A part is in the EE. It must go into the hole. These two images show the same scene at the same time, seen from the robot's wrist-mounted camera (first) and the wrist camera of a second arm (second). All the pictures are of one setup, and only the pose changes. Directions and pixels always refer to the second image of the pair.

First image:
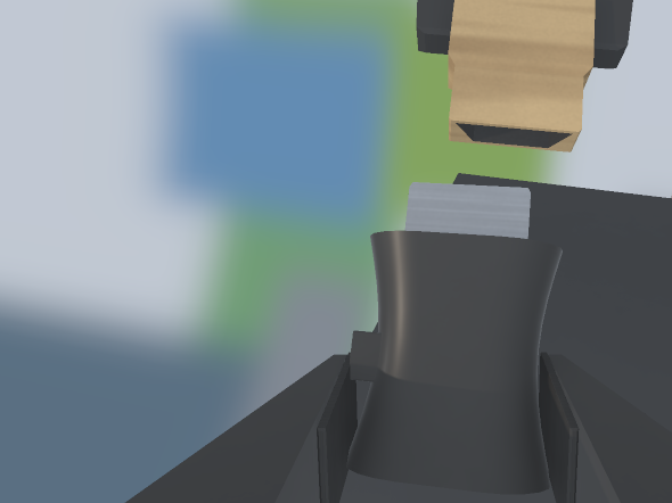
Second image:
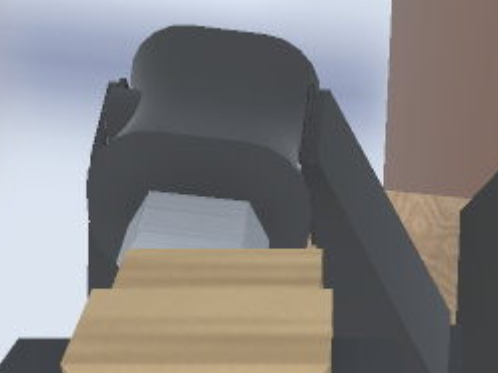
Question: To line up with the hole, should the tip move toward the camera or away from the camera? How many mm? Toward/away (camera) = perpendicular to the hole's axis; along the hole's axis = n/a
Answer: toward, 5.1 mm
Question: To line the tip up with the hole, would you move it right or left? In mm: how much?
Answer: right, 5.8 mm
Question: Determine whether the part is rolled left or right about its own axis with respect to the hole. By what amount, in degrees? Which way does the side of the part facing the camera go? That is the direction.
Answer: right, 6.8°
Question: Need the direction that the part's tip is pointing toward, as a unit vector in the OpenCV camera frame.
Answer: [-0.02, 0.69, -0.72]
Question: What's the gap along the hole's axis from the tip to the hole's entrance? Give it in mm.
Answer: 13.2 mm

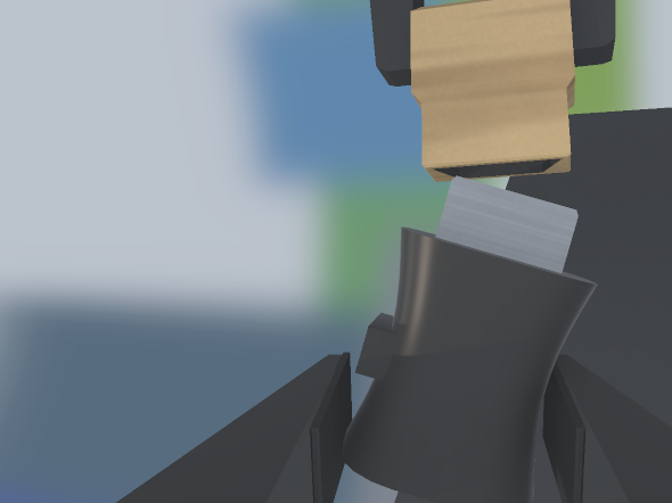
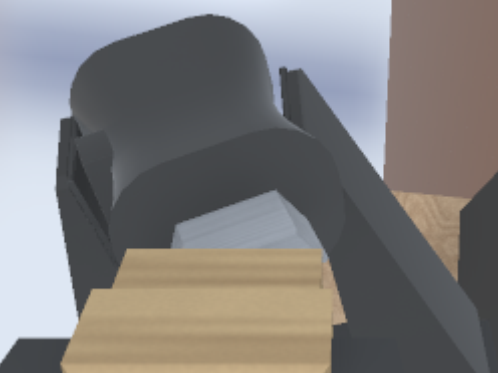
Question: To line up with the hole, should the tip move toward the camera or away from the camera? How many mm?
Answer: toward, 0.3 mm
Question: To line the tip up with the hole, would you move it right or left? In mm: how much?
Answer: left, 2.9 mm
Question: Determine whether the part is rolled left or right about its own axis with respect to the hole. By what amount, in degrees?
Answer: left, 11.4°
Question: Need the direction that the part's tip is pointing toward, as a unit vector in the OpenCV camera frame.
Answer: [0.33, 0.68, -0.66]
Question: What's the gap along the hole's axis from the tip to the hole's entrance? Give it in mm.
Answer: 4.8 mm

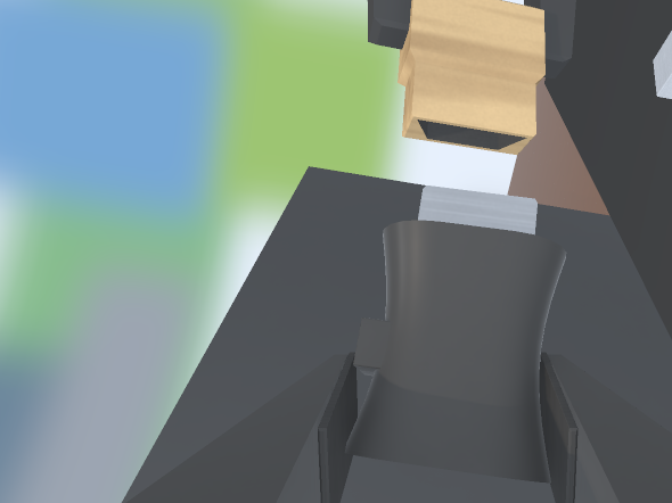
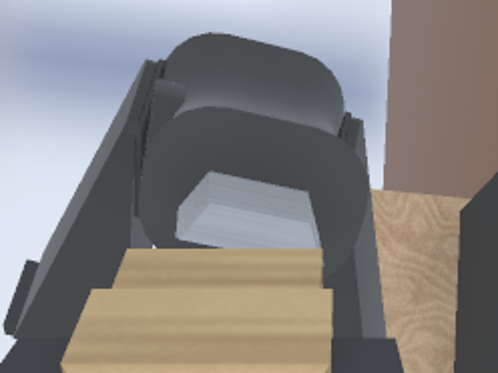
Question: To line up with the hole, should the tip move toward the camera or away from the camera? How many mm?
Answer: away, 1.2 mm
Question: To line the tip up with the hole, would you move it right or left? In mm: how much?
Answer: left, 2.6 mm
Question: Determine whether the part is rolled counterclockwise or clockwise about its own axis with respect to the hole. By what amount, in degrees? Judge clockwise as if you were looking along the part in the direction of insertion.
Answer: counterclockwise, 15.2°
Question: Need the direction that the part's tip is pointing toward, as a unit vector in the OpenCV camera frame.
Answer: [0.10, 0.59, -0.80]
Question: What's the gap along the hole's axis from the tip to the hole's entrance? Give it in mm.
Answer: 12.6 mm

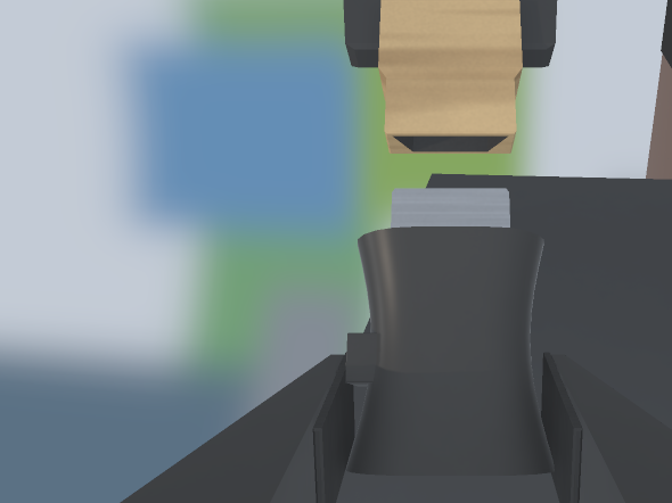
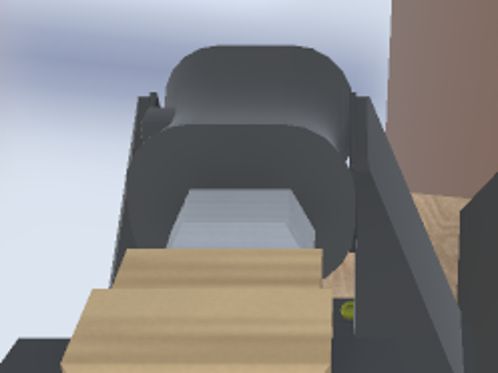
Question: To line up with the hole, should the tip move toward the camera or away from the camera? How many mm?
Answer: 0.0 mm
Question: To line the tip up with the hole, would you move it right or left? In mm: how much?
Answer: 0.0 mm
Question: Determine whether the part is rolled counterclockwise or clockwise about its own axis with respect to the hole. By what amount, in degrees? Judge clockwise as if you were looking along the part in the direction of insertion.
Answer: 0.0°
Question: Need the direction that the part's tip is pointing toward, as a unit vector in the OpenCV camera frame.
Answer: [0.00, 0.60, -0.80]
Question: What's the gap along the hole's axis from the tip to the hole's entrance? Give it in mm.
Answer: 10.6 mm
